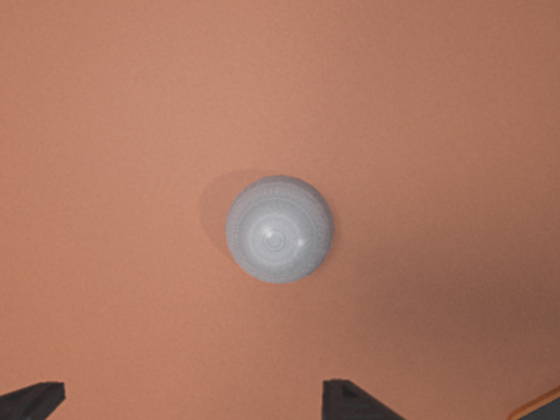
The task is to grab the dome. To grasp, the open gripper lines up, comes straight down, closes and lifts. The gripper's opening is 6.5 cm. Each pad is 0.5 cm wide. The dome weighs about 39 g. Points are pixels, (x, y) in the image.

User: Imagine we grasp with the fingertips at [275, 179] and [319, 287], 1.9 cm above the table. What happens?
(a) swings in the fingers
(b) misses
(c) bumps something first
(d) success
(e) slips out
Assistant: e
